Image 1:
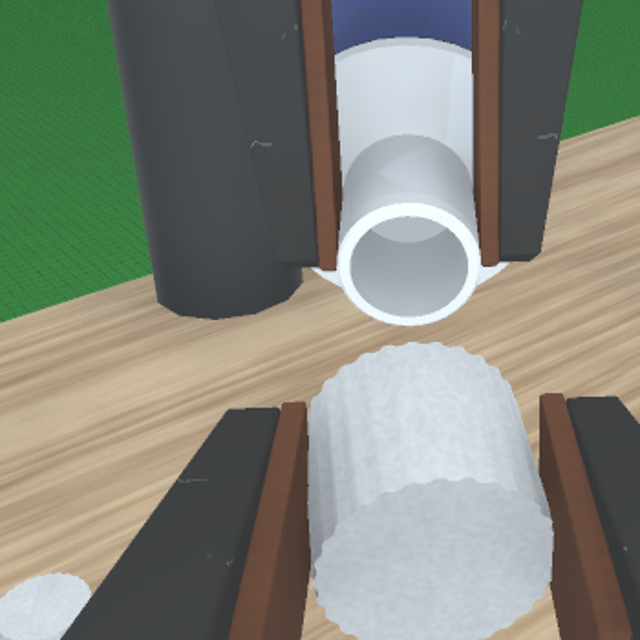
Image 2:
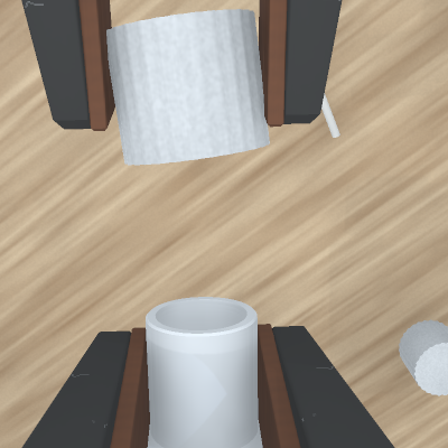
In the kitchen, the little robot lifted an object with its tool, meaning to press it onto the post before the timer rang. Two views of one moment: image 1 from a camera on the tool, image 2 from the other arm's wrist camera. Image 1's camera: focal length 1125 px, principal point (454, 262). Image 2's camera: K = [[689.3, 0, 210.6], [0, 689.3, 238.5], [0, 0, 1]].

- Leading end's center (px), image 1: (411, 427)
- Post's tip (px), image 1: (409, 268)
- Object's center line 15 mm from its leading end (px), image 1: (431, 535)
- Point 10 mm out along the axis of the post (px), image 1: (409, 314)
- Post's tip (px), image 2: (201, 313)
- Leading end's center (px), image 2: (197, 153)
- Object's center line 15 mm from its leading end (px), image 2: (183, 52)
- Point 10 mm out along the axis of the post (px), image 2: (199, 251)
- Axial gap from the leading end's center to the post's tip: 24 mm
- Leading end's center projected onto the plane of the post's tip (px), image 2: (201, 304)
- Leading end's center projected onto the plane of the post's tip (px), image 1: (409, 299)

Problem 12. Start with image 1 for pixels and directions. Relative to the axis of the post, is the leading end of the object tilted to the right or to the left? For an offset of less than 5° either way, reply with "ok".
Left

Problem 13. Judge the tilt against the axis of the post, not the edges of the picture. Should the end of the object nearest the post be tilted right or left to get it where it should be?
right

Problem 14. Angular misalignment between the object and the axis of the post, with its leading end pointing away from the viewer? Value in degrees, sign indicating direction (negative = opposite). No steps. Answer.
-1.8

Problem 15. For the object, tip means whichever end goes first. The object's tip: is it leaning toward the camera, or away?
toward

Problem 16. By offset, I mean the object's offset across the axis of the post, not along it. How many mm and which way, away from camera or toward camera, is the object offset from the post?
4 mm away from the camera.

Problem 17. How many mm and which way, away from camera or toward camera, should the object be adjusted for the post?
4 mm toward the camera.
